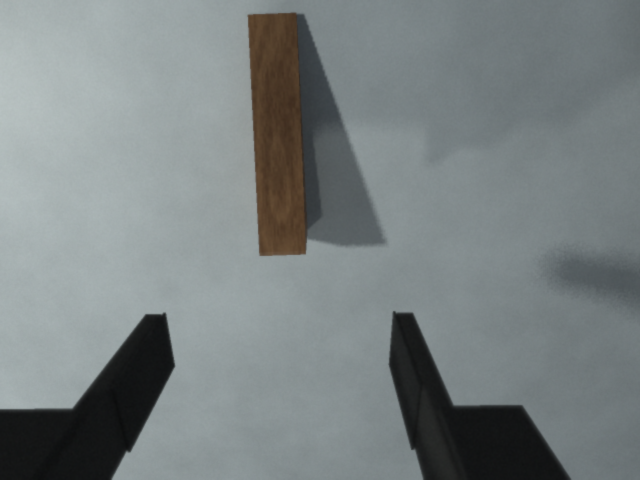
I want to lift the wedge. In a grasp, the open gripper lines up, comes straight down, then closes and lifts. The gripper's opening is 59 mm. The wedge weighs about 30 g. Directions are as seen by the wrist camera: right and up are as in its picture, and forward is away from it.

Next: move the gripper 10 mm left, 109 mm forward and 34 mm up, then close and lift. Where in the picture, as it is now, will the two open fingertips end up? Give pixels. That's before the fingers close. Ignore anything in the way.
(231, 227) and (336, 226)

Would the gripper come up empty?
No
